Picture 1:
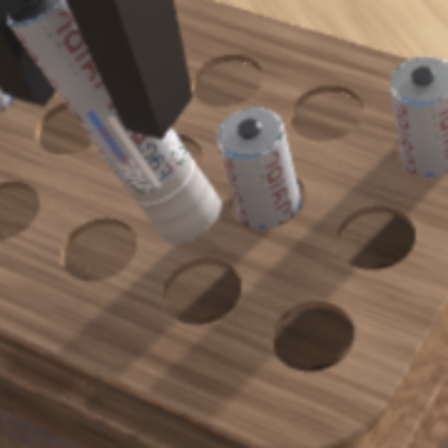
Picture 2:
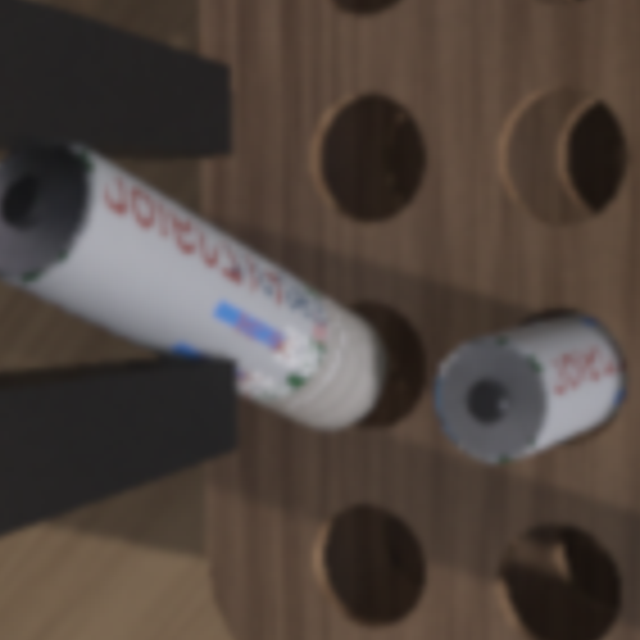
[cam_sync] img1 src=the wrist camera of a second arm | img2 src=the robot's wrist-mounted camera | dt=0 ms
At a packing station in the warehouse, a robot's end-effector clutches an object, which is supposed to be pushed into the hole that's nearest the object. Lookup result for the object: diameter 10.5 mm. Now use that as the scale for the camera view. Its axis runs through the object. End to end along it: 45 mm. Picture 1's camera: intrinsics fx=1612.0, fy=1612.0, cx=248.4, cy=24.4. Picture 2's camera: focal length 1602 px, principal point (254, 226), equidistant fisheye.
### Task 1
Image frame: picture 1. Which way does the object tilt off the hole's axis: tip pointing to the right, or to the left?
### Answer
right
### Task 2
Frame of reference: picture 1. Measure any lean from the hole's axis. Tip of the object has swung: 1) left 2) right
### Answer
2
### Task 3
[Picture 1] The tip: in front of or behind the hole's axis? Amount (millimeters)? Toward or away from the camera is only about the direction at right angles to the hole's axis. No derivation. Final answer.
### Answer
3 mm behind
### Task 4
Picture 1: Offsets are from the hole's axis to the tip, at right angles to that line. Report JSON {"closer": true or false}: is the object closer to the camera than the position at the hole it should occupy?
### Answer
{"closer": false}
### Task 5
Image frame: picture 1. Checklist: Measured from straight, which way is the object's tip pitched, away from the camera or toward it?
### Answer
The tip is pitched 15° toward the camera.
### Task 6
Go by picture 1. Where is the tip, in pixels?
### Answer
(191, 219)
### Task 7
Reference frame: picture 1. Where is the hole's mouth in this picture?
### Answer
(201, 290)
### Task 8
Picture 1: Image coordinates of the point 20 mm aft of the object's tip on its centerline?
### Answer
(125, 124)
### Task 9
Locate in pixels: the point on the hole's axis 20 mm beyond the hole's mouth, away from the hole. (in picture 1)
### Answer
(175, 210)
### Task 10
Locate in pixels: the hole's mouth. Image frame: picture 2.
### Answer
(368, 365)
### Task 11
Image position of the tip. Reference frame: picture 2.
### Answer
(334, 372)
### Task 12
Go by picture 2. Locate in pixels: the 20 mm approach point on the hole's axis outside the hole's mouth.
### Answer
(260, 391)
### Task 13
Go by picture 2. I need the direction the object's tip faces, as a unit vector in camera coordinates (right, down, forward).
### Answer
[0.50, 0.32, 0.80]
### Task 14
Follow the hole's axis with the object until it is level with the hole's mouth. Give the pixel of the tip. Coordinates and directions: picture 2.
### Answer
(400, 356)
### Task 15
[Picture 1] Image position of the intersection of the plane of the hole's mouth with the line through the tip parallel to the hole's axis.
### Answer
(207, 272)
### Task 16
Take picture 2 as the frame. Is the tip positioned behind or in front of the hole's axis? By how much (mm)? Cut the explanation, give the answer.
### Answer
4 mm in front
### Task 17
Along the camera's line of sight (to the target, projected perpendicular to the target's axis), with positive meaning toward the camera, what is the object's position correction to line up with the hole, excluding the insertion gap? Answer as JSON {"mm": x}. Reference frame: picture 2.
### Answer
{"mm": -4}
